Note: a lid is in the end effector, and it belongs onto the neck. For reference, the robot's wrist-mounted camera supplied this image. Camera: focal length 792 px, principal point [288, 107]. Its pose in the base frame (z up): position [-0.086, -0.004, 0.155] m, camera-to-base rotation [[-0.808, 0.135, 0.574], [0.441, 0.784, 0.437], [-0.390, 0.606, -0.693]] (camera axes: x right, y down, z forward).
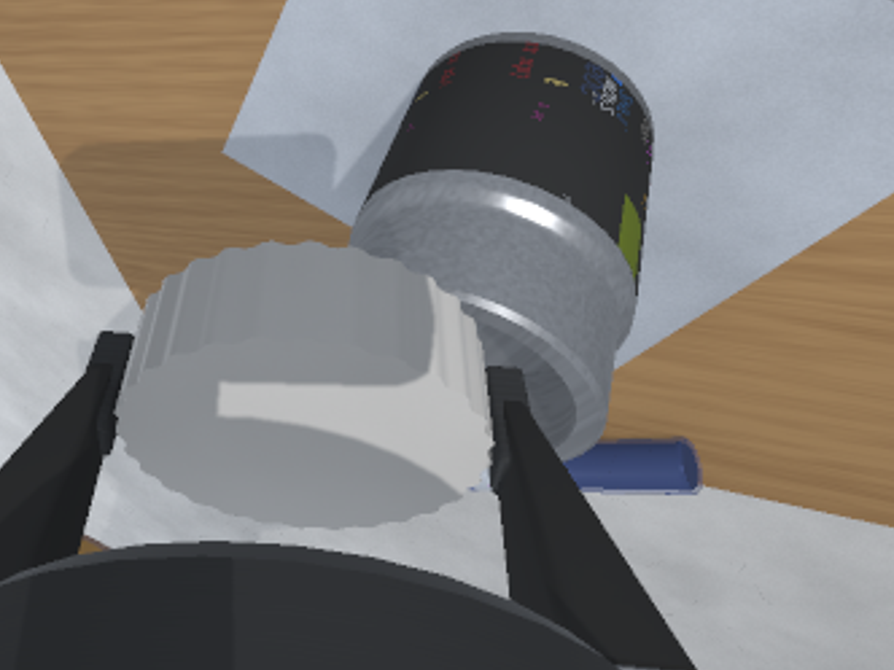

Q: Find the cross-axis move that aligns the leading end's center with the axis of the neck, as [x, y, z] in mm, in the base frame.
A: [-15.1, 21.6, 0.0]
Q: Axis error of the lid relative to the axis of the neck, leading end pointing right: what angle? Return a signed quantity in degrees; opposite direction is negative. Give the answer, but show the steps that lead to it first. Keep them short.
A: Leading end at [307, 353]
10 mm back along its center line: [303, 409]
If it were straight, that would be at [284, 405]
The difference has a component of 19.5 px right
At about 6.38 px/mm, that's 19.5 / 6.38 = 3.1 mm
Its back end leans asin(3.1 / 10) = 18° that way, so its leading end points left
=> -18
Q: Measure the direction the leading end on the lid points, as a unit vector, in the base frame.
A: [0.28, -0.13, -0.95]
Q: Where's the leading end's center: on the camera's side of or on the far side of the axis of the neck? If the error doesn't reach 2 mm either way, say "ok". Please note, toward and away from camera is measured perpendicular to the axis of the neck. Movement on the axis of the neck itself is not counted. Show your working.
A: Leading end at [307, 353], neck at [452, 385]
Gap along the axis ≈ 10.8 mm
Pushed straight on, it lands at [330, 303]
Its miss has a component of 28.1 px towards the camera
Scale that way ≈ 3.09 px/mm
Offset = 28.1 / 3.09 = 9.1 mm
=> Camera's side
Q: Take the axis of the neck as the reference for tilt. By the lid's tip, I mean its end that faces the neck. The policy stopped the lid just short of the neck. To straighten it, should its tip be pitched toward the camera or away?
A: Its tip should be pitched toward the camera.
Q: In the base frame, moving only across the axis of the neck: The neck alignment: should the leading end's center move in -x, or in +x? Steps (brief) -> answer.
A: Move right ≈ 24.7 mm, along [-0.82, 0.57, 0.00]
Move away from the camera ≈ 9.1 mm, along [0.57, 0.82, 0.00]
x: 24.7 × -0.82 + 9.1 × 0.57 = -15.1 mm
=> -x
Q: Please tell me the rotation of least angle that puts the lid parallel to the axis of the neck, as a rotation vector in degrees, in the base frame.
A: [7, 17, 0]
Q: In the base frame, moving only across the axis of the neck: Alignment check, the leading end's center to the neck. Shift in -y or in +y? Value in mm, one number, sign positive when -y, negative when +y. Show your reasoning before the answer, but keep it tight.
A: Move right ≈ 24.7 mm, along [-0.82, 0.57, 0.00]
Move away from the camera ≈ 9.1 mm, along [0.57, 0.82, 0.00]
y: 24.7 × 0.57 + 9.1 × 0.82 = 21.5 mm
=> -21.5
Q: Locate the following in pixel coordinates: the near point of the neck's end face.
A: [490, 311]
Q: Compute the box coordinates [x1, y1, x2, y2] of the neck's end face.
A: [324, 292, 599, 467]
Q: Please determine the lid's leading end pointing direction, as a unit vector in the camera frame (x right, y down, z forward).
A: [0.09, -0.64, 0.77]
